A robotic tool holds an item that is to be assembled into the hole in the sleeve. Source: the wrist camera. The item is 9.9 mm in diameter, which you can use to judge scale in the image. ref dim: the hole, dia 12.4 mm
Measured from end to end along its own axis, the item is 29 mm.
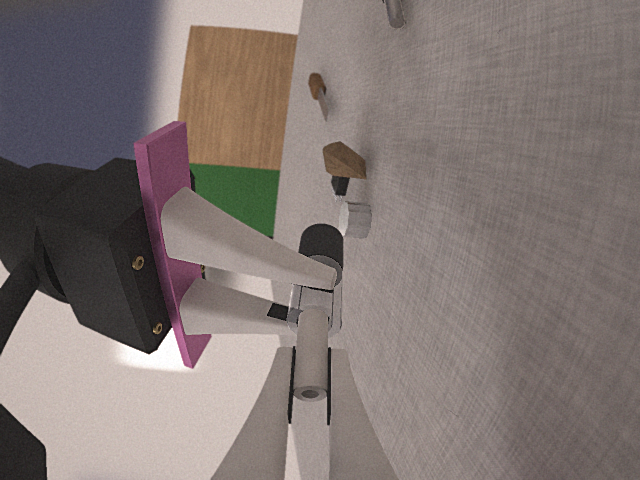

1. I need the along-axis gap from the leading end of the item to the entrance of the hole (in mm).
0 mm
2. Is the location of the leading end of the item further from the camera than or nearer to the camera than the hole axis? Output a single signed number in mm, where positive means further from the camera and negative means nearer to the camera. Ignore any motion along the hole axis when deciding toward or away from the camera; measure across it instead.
-3
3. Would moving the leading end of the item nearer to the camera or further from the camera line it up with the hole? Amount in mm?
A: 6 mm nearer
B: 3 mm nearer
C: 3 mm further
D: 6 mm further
C
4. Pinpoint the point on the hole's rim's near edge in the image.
(315, 311)
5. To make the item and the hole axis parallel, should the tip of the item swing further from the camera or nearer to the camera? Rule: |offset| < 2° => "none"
none
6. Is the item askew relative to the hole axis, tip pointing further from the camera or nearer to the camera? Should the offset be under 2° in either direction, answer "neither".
neither
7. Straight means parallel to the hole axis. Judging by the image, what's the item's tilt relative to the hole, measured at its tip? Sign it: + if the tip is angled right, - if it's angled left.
-2°
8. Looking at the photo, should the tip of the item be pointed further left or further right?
It should be pointed further right.
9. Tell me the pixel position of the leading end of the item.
(313, 318)
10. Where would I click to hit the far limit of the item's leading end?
(312, 328)
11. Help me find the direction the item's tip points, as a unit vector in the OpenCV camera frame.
[0.03, -0.59, 0.80]
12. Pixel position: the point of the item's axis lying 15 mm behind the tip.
(311, 355)
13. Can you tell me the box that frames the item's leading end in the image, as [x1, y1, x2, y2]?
[298, 308, 327, 328]
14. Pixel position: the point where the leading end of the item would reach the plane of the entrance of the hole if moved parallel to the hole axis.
(313, 317)
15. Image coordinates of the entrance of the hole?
(314, 323)
